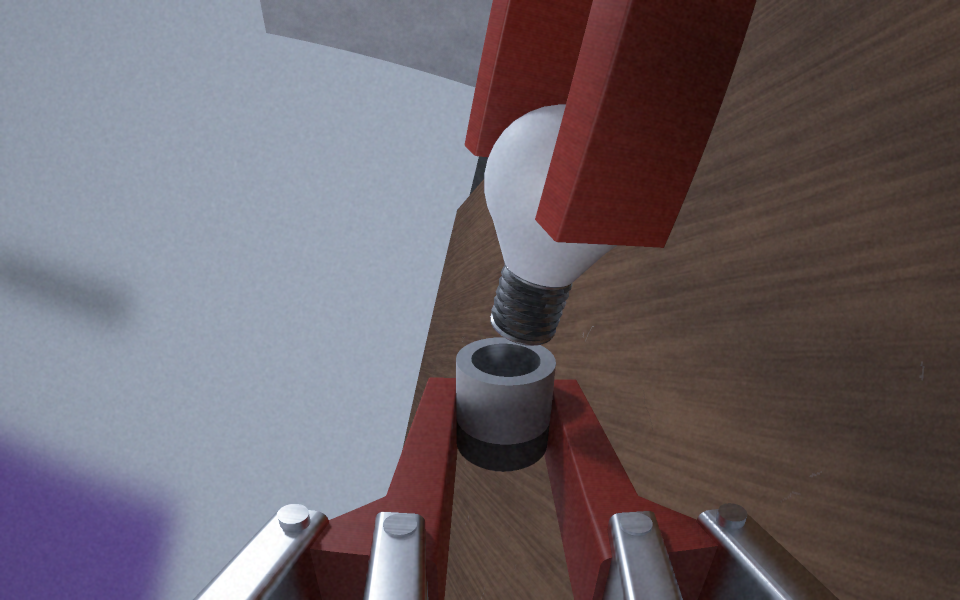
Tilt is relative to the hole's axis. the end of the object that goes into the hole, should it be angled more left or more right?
right
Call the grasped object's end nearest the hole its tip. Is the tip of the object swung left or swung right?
It's swung left.
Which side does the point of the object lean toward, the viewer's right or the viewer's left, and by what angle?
The viewer's left, 11°
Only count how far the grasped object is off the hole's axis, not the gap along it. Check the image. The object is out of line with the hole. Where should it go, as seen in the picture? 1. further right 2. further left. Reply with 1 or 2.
2
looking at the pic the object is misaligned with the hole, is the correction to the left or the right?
to the left
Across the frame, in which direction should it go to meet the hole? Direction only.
left
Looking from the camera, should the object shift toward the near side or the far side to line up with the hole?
Far side
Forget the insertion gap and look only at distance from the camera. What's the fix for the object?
Move it away from the camera.
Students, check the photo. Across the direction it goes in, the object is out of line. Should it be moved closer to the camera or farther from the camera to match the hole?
Farther
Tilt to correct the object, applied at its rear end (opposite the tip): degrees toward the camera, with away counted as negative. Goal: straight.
-10°
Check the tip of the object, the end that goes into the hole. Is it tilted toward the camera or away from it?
Away from it
